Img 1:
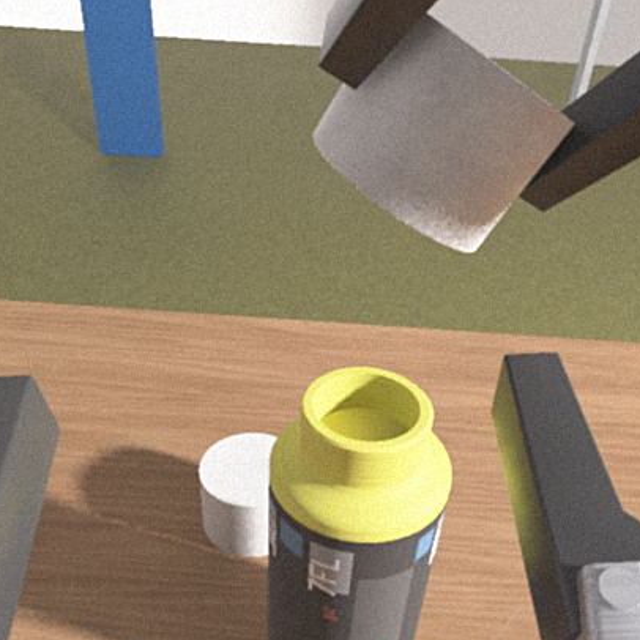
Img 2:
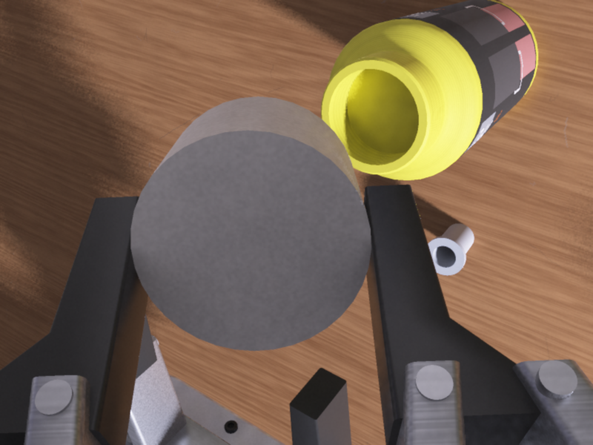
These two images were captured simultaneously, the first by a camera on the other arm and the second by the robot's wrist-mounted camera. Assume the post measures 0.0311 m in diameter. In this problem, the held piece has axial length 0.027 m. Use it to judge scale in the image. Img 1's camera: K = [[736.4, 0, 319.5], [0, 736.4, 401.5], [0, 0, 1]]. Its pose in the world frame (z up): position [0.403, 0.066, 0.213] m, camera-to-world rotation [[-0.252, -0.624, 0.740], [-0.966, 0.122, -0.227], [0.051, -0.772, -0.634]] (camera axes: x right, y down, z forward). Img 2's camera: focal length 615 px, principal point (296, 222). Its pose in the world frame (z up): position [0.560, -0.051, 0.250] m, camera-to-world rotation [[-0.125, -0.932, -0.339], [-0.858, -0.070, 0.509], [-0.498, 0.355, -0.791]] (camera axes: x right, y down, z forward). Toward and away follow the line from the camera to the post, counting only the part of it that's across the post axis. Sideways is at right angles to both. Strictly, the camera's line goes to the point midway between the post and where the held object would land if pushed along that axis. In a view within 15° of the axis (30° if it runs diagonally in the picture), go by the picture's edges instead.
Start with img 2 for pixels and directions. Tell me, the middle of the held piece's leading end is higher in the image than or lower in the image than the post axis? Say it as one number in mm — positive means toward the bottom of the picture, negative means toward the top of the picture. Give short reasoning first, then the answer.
Leading end at (260, 191), post at (372, 118)
Gap along the axis ≈ 53.9 mm
Pushed straight on, it lands at (371, 127)
Its miss has a component of 7.6 px toward the bottom of the picture
Scale that way ≈ 3.82 px/mm
Offset = 7.6 / 3.82 = 2.0 mm
Answer: +2.0
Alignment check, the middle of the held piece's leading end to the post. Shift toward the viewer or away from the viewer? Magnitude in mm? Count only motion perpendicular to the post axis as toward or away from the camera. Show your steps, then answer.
Img 2: leading end at (260, 191), post at (372, 118)
Img 1: leading end at (395, 191), post at (366, 405)
Let g be the gap along the axis, d the offset away from img 2's camera, and s the offset downward in img 2
s ≈ 2.0 mm
In img 2 it looks 25.4 mm out along the axis: 0.45 g + 0.89 d - 0.01 s = 25.4
In img 1 it looks 40.3 mm out along the axis: 0.77 g - 0.47 d - 0.42 s = 40.3
Solving: g = 54.2 mm, d = 1.2 mm
Answer: Toward, 1.2 mm
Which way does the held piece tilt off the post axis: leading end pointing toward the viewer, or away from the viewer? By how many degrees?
Away, 27°
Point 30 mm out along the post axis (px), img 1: (380, 295)
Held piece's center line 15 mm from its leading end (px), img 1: (444, 119)
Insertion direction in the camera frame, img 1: [-0.05, 0.77, 0.63]
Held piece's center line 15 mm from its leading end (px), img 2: (255, 220)
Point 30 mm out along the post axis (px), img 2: (318, 148)
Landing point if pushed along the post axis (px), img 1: (368, 411)
